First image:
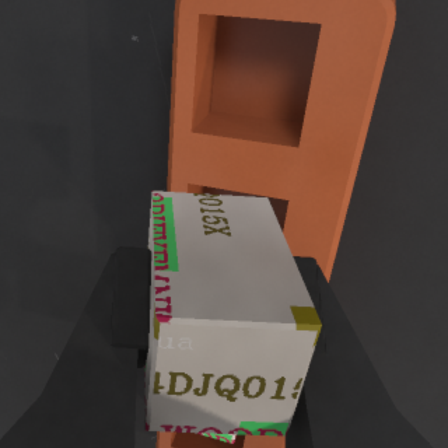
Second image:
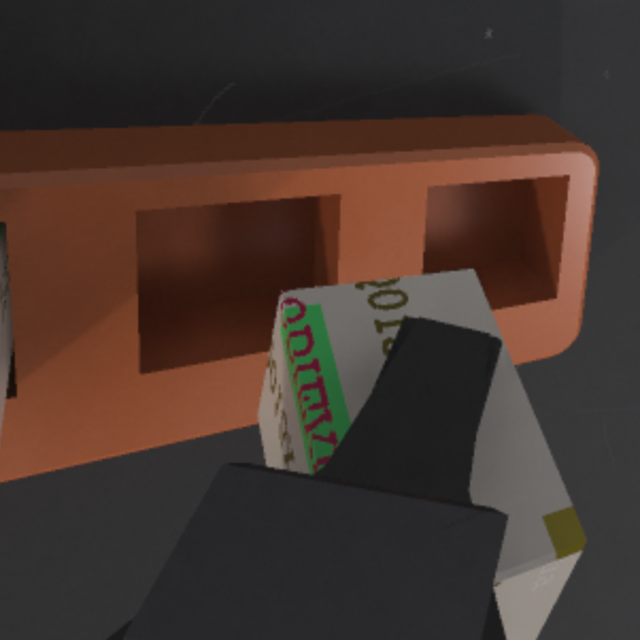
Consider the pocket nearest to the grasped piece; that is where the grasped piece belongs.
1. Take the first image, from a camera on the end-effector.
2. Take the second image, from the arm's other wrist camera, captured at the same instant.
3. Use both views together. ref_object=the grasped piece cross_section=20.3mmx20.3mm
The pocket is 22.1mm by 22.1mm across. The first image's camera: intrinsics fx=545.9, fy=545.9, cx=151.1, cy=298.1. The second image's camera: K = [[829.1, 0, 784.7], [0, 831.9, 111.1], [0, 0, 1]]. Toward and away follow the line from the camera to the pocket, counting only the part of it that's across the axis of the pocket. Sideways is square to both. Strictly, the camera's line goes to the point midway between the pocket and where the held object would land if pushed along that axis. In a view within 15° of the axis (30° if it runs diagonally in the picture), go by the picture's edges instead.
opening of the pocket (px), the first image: (231, 236)
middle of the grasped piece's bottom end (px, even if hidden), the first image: (202, 243)
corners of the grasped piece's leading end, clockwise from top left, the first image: (155, 192), (263, 199), (245, 288), (147, 283)
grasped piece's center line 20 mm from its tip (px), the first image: (214, 307)
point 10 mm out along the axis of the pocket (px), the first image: (220, 258)
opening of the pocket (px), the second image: (244, 280)
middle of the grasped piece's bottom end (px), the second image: (367, 336)
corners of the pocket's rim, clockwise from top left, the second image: (135, 210), (340, 193), (335, 339), (139, 374)
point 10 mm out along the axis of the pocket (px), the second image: (256, 316)
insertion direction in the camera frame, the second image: [-0.62, -0.28, 0.73]
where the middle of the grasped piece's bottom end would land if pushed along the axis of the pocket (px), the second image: (327, 260)
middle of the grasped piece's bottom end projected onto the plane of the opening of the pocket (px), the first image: (230, 196)
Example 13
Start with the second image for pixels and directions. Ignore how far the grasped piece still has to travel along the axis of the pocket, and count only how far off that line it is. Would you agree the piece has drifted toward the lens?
No
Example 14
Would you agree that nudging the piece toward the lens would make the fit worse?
No
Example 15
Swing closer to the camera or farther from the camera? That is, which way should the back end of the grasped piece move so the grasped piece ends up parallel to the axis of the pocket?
closer
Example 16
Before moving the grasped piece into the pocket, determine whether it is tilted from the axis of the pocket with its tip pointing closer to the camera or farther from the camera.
closer
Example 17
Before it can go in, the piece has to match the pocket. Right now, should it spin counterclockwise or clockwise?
counterclockwise
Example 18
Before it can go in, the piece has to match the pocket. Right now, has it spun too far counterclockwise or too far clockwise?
clockwise
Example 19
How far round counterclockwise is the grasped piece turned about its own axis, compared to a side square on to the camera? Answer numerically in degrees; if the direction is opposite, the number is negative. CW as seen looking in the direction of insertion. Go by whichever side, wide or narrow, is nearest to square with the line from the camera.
-18
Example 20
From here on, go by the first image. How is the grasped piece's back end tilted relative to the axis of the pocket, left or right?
right
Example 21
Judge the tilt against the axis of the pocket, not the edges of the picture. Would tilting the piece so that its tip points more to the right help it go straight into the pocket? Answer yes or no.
yes
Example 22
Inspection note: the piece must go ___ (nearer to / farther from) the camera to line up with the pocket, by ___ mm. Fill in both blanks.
Farther from, 9 mm
